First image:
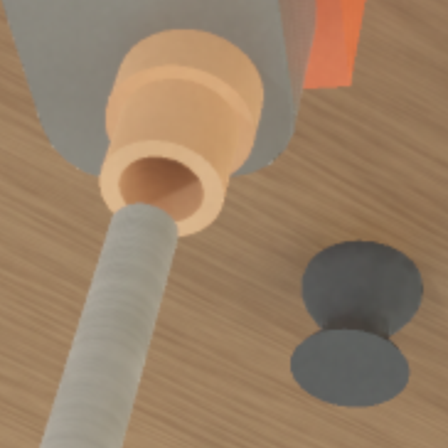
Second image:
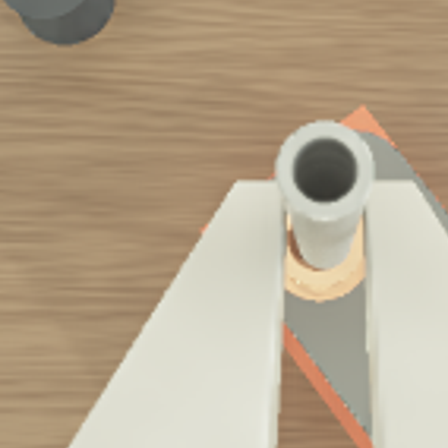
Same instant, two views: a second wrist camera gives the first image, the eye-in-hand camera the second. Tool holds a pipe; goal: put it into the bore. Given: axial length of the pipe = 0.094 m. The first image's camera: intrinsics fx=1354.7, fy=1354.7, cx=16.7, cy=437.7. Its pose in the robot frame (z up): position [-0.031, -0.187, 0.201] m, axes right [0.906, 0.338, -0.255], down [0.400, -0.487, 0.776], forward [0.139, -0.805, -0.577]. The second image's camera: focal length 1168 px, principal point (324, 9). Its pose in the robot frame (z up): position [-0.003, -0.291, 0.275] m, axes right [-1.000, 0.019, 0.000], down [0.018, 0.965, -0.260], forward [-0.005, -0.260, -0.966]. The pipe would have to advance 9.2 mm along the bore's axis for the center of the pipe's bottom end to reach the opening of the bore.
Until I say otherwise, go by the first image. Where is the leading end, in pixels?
(144, 229)

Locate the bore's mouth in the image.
(161, 190)

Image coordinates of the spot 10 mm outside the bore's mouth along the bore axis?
(145, 244)

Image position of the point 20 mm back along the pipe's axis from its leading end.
(109, 348)

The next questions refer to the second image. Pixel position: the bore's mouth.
(319, 238)

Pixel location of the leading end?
(324, 242)

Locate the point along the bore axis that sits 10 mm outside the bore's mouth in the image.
(318, 233)

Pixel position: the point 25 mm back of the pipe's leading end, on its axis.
(324, 231)

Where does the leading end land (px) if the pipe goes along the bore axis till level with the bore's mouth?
(324, 246)

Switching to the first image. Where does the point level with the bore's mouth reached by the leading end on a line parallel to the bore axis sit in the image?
(158, 180)

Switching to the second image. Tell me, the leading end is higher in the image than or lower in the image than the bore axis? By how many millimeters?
1.4 mm lower

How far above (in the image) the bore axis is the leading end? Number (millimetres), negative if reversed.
-1.4
